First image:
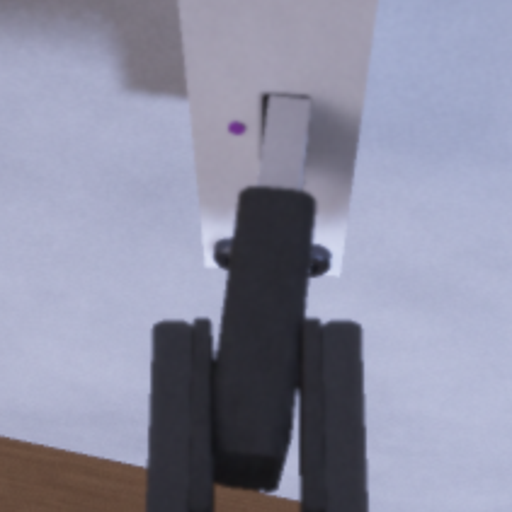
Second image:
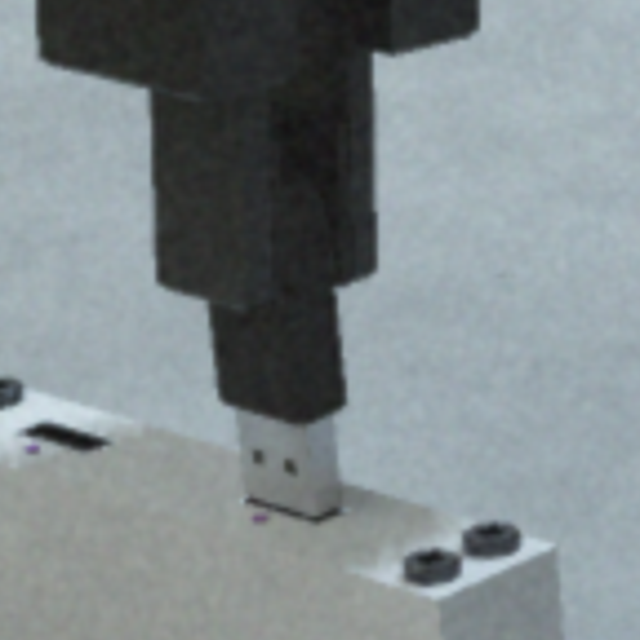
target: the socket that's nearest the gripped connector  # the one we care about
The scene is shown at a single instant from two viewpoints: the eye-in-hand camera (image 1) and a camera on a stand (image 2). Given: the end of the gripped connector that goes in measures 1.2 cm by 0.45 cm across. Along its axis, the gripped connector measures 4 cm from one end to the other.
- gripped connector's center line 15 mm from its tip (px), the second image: (280,380)
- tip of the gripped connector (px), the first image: (289,128)
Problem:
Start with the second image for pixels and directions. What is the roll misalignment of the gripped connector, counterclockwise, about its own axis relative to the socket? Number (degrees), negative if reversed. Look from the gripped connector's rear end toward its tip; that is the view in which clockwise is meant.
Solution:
-0.3
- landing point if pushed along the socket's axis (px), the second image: (294,503)
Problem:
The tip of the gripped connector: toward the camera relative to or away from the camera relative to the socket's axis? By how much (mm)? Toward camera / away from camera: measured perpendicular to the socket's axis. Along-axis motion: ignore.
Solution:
0.9 mm away
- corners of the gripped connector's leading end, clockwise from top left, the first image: (269,93), (311,97), (307,161), (268,157)
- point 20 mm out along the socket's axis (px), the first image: (268,290)
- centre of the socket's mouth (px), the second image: (294,506)
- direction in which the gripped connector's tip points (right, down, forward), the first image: [0.11, -0.93, 0.34]
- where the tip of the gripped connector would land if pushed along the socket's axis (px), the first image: (289,126)
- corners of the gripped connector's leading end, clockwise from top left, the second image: (243,496), (271,483), (344,506), (316,519)
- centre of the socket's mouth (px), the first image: (283,129)
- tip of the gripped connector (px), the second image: (293,501)
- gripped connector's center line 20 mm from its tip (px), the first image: (269,289)
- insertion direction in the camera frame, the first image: [0.09, -0.93, 0.35]
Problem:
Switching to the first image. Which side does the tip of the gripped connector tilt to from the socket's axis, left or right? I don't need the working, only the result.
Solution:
right
